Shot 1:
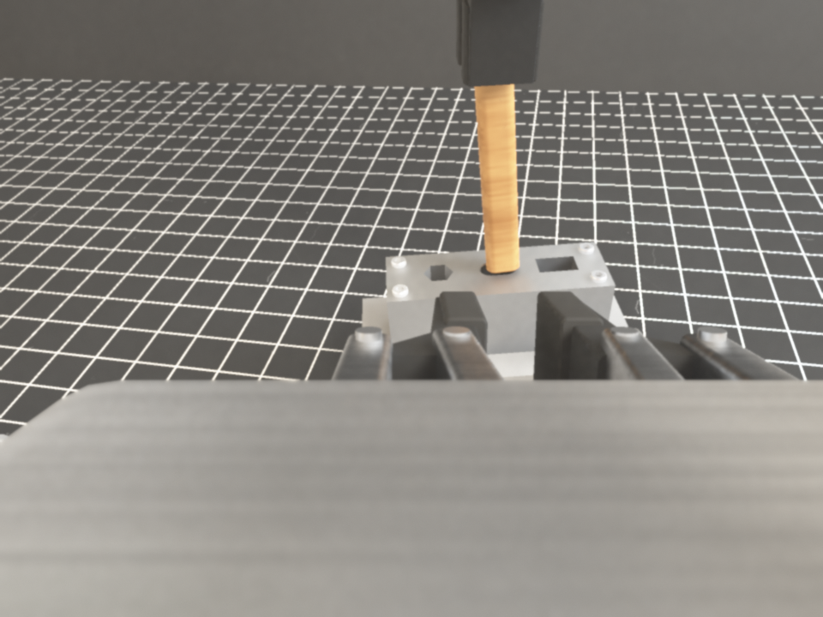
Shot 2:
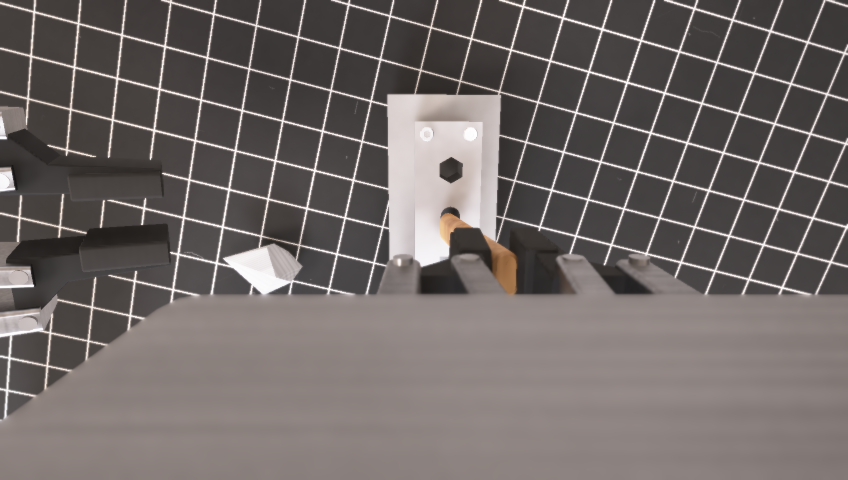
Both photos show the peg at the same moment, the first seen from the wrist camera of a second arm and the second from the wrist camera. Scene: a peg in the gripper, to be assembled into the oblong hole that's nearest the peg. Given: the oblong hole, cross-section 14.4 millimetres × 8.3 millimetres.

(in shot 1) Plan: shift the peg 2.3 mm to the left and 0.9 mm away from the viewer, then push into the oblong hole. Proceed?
No. Swing the peg's rear end 4° to the right and 5° toward the viewer, pivoting on its leading end. Then make that move, and slide it straight in.
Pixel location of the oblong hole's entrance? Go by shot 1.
x=497, y=268
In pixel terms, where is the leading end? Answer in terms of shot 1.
x=503, y=268
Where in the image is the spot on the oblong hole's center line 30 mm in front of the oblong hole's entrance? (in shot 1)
x=499, y=206
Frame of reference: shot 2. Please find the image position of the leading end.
x=447, y=227
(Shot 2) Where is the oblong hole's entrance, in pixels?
x=450, y=222
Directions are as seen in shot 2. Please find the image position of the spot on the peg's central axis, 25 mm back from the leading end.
x=457, y=235
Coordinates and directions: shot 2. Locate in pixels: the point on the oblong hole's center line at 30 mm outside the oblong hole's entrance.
x=456, y=236
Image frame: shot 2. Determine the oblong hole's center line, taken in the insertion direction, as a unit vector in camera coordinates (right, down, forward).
[-0.03, -0.23, 0.97]
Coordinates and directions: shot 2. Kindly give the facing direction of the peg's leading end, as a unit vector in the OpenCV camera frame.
[-0.12, -0.17, 0.98]
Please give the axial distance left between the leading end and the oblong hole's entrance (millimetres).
0.7 mm
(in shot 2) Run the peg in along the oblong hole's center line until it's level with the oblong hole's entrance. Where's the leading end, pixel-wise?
x=447, y=226
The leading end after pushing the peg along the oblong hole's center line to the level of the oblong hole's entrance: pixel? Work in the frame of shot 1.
x=502, y=269
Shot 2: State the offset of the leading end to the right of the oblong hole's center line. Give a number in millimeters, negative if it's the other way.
-1.3
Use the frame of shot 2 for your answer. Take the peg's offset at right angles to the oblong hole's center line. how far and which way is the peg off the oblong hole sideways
1.3 mm left
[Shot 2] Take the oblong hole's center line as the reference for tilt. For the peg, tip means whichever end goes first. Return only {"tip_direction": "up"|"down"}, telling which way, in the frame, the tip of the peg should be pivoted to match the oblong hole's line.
{"tip_direction": "up"}
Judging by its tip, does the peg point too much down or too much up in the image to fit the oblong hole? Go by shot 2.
down
